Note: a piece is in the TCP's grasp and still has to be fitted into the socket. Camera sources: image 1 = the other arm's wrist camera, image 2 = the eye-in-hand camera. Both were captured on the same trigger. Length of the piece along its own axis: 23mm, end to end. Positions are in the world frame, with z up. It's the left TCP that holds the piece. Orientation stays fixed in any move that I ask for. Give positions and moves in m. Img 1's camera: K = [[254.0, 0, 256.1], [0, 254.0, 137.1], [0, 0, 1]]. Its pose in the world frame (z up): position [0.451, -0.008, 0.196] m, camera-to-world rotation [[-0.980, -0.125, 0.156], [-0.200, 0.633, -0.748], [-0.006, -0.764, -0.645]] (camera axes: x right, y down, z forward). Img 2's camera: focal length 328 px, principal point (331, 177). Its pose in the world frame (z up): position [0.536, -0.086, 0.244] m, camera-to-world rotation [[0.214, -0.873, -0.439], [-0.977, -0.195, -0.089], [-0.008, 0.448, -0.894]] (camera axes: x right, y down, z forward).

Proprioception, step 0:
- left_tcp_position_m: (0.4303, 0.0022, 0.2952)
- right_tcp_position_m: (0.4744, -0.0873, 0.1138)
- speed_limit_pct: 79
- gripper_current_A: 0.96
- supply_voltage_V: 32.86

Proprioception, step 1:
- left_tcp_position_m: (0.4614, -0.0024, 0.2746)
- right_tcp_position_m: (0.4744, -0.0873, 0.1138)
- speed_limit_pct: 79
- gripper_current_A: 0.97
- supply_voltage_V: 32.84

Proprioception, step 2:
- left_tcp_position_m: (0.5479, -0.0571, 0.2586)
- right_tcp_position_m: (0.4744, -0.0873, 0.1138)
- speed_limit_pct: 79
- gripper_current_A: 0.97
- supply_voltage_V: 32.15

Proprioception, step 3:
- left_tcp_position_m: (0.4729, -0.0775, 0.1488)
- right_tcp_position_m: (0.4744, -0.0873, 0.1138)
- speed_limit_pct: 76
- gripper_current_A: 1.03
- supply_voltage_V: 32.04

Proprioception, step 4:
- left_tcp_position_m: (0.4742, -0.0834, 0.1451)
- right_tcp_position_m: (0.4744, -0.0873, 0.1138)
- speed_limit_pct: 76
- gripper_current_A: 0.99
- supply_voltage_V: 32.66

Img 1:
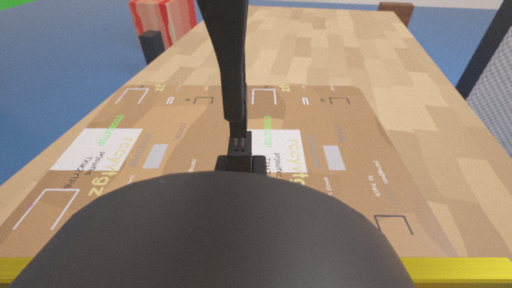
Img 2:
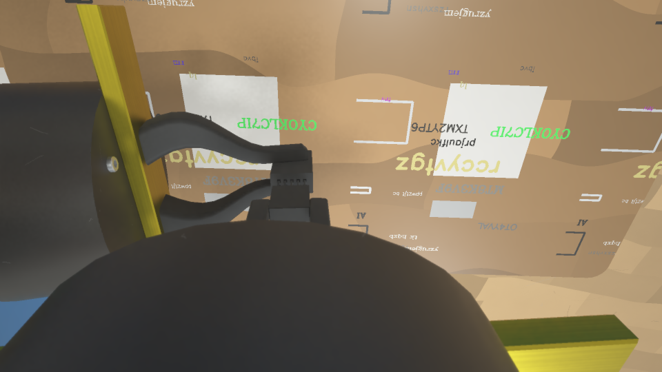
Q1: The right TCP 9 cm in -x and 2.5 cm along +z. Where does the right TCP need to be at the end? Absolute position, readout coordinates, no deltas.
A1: (0.3844, -0.0873, 0.1388)
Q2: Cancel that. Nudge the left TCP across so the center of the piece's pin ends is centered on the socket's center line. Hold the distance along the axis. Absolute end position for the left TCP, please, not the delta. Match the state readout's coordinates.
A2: (0.4742, -0.0834, 0.1451)
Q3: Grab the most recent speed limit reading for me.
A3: 76%
